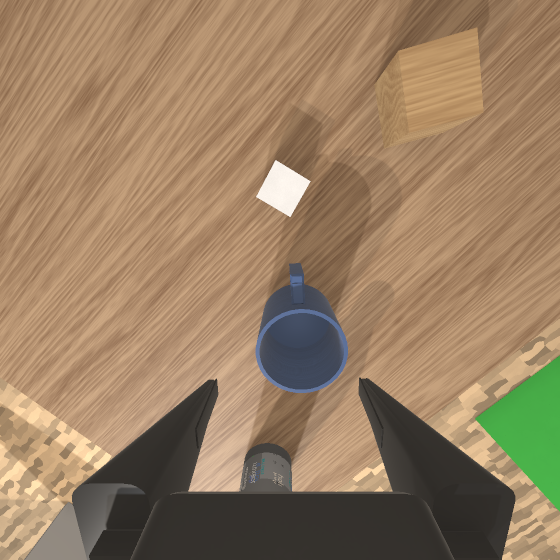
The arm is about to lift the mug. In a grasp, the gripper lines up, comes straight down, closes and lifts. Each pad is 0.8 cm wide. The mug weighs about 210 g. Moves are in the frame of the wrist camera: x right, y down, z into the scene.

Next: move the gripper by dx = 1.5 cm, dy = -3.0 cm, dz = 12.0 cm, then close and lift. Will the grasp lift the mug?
No
